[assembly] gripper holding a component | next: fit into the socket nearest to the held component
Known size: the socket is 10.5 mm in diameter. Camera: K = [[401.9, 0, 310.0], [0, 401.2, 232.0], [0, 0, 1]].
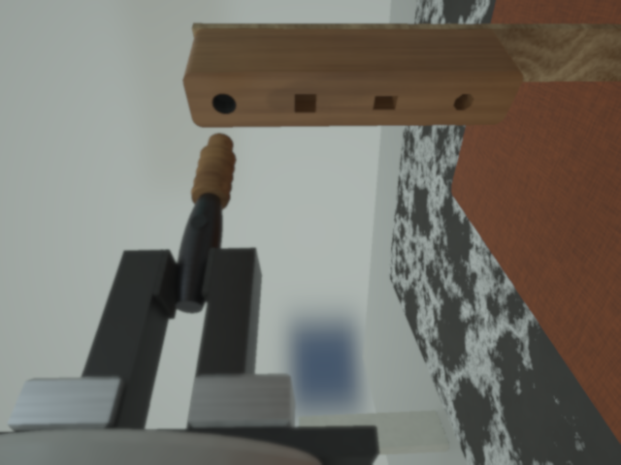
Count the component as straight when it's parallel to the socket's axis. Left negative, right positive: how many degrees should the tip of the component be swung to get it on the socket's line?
-2°
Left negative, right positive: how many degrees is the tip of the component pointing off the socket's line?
2°
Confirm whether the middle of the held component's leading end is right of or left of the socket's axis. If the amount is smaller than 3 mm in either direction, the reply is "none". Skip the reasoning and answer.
none
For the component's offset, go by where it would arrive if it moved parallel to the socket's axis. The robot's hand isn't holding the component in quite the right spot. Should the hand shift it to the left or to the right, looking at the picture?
It should shift it to the left.
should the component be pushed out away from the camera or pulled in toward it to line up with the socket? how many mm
pulled in toward the camera, 2.6 mm
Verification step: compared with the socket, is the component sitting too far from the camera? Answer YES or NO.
YES
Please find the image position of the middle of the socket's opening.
(224, 104)
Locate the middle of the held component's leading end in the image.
(221, 142)
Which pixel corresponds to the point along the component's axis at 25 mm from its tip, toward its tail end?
(212, 187)
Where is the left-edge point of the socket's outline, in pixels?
(211, 101)
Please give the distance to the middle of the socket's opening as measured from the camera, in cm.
18.6 cm
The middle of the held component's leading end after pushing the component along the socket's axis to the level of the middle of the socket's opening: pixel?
(225, 109)
